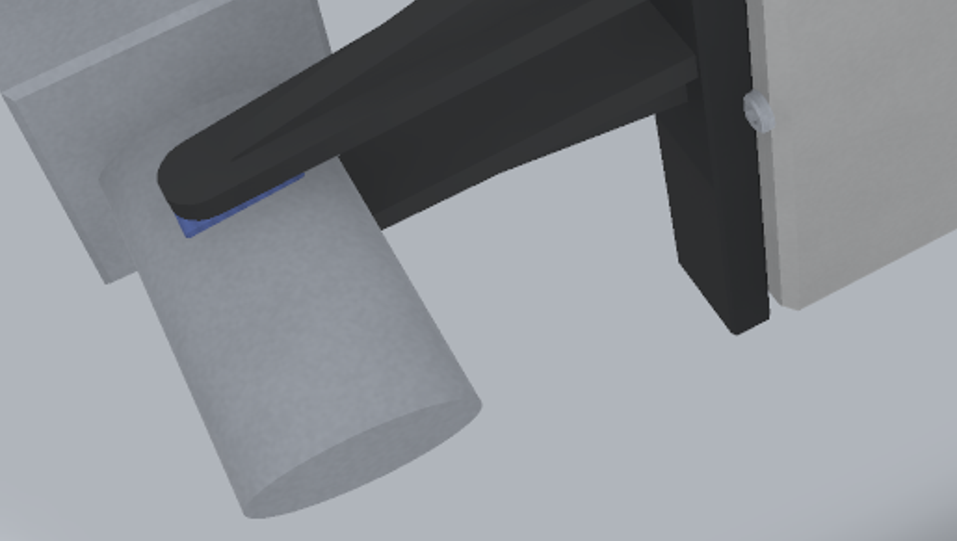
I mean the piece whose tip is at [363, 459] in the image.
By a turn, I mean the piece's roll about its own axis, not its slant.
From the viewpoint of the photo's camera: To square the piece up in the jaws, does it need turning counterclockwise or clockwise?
counterclockwise

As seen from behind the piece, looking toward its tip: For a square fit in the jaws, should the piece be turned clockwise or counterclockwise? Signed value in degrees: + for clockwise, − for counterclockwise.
5.0

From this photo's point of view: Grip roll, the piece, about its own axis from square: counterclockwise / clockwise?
clockwise

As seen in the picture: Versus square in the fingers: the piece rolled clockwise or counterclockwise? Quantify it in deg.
5.0 degrees clockwise
